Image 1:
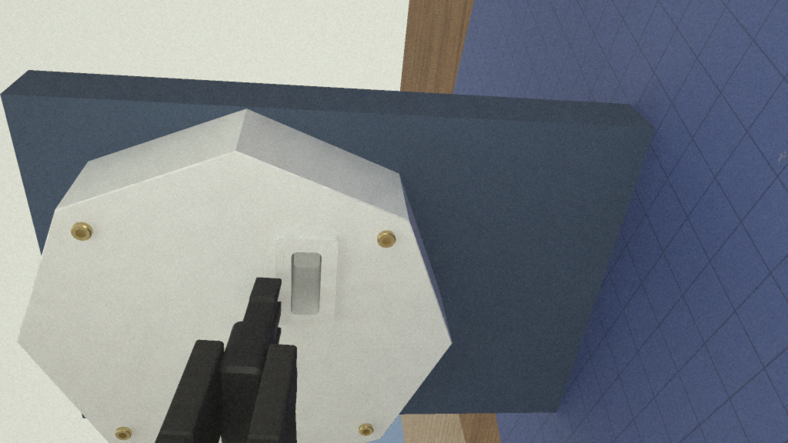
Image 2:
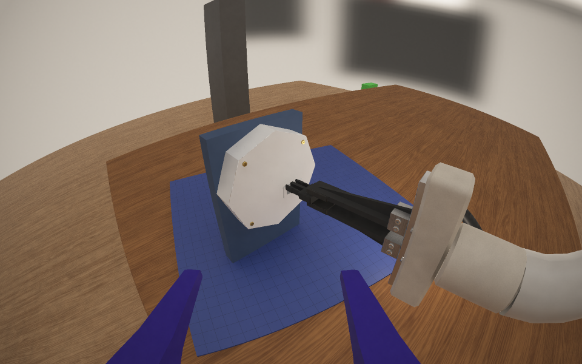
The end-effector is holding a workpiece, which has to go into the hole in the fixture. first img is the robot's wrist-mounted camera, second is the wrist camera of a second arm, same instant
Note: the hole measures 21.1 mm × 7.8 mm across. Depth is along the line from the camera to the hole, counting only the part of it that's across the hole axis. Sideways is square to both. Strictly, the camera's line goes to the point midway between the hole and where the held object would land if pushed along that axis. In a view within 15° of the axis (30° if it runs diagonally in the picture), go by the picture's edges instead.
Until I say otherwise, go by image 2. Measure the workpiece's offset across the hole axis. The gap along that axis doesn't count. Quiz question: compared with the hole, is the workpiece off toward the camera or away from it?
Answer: Toward it
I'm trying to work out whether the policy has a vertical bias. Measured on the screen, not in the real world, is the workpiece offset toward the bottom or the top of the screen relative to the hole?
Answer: Top
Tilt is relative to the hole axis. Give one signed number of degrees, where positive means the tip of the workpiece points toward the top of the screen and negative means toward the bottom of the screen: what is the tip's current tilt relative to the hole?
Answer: -6
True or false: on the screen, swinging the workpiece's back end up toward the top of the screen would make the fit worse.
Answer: True
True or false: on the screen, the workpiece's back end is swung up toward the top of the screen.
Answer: True
